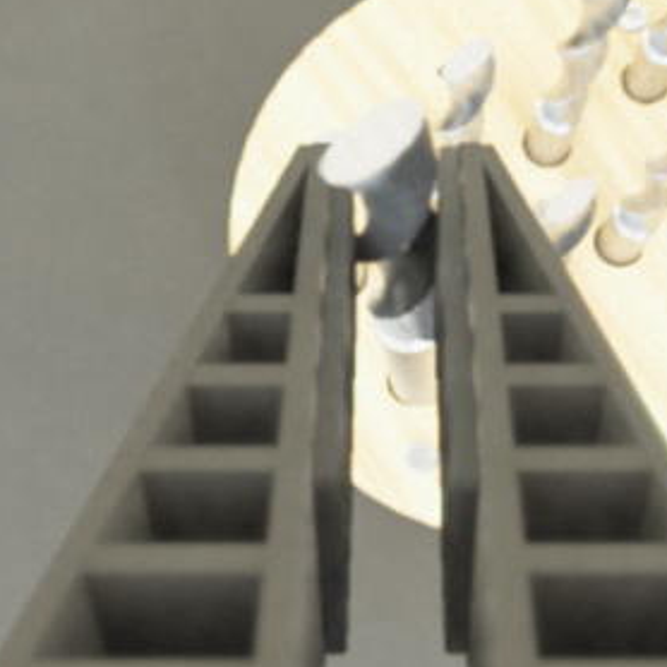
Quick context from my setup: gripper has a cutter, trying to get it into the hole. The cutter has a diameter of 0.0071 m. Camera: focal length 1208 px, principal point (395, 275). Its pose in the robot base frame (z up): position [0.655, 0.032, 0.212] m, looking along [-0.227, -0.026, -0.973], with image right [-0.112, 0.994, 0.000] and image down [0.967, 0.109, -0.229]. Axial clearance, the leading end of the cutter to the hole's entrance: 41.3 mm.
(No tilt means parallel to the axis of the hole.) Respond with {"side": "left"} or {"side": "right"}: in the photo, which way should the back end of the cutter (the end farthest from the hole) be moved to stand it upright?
{"side": "right"}

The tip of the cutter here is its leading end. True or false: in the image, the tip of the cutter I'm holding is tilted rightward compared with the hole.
True

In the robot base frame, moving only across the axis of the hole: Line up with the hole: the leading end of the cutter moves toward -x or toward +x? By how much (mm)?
-x, 5.8 mm

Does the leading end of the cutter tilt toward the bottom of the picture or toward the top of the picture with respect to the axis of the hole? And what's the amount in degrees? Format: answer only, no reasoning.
Down, 1°

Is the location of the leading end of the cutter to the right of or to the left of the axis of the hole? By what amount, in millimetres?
Right, 0.6 mm

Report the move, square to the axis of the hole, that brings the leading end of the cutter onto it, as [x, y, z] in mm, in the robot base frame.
[-5.8, -1.2, 0.0]

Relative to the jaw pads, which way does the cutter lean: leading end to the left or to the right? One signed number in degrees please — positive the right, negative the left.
3

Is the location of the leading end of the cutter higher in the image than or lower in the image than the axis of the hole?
Lower

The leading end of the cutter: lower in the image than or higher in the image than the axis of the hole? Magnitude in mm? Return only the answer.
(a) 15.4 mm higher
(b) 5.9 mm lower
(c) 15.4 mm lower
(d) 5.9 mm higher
b

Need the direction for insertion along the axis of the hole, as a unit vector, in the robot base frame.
[0.00, 0.00, -1.00]

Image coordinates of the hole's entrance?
(412, 380)

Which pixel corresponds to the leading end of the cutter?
(421, 379)

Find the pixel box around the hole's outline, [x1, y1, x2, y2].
[385, 353, 439, 406]

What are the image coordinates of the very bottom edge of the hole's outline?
(412, 406)

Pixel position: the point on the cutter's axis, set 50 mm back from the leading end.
(400, 274)

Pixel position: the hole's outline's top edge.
(412, 353)

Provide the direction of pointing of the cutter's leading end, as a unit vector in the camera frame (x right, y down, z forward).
[0.05, 0.25, 0.97]

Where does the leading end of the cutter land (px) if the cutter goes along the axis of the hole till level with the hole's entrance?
(415, 418)

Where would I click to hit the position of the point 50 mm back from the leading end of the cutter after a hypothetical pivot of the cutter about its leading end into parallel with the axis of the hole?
(434, 289)
